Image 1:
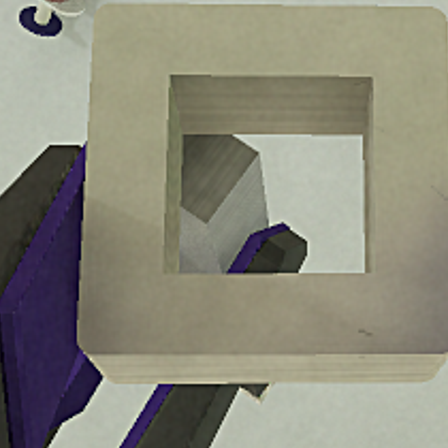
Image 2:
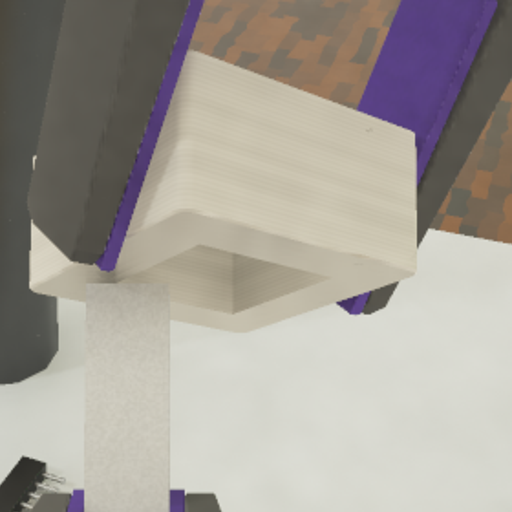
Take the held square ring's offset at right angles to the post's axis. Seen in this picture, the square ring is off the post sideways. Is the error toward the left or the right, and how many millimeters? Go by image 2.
Toward the right, 10.9 mm
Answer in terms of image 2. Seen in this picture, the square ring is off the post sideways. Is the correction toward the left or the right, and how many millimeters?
Toward the left, 10.9 mm
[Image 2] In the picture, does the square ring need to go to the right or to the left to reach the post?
It needs to go to the left.
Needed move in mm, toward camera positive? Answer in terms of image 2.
-1.0 mm
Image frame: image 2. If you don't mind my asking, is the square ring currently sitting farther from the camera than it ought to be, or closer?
closer
